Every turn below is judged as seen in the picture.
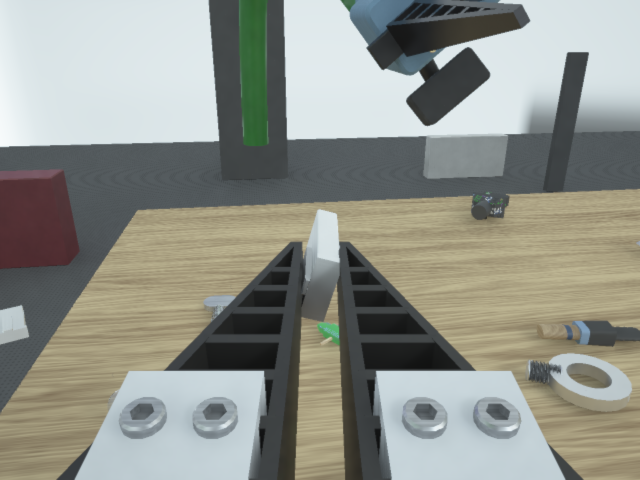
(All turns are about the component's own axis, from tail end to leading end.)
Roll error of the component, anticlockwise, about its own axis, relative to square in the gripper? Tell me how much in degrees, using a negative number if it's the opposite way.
-15
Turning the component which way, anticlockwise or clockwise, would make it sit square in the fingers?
Anticlockwise
